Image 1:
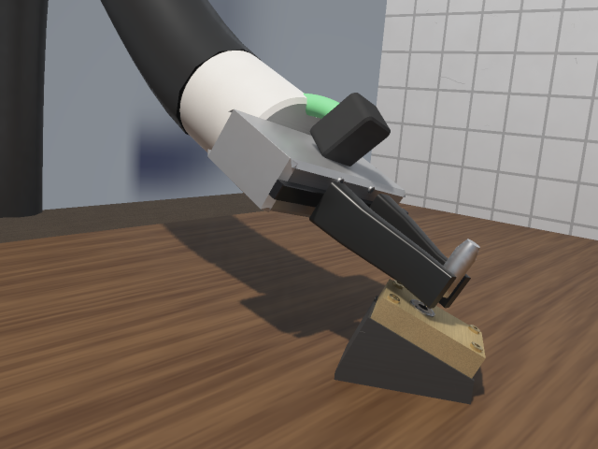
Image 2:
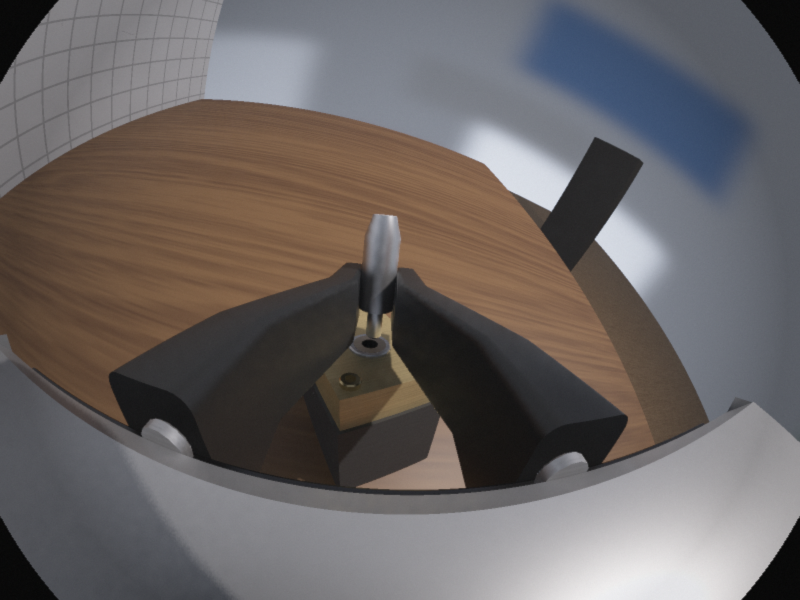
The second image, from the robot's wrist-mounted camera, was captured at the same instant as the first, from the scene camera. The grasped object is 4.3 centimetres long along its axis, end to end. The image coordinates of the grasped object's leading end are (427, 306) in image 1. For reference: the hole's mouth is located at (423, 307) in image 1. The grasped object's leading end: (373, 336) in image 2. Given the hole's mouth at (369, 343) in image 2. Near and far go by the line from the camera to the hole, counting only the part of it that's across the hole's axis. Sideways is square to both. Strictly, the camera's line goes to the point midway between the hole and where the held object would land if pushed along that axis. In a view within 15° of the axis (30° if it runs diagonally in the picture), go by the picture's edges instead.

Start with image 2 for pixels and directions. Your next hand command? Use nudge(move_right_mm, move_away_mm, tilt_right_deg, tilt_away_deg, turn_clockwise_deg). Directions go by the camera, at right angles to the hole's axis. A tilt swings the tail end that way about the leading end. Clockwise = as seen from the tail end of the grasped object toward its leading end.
nudge(-1.0, -2.2, 0, -4, 0)
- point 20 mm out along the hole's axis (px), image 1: (442, 276)
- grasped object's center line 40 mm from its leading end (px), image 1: (470, 247)
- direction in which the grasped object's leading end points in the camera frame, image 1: [-0.50, 0.81, 0.30]
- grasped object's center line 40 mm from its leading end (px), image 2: (384, 222)
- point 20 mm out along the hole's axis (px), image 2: (374, 291)
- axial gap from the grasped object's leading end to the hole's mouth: 1.9 mm
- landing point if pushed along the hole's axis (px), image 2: (372, 340)
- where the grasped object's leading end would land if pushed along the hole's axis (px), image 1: (425, 309)

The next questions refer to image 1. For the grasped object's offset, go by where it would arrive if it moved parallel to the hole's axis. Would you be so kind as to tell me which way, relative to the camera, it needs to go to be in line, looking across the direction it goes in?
Away from the camera

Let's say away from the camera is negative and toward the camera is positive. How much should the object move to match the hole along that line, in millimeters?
-1.7 mm

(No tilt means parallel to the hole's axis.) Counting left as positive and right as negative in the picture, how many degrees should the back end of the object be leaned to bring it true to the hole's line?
4°

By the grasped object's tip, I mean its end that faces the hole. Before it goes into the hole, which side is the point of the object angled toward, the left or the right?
It's angled toward the left.
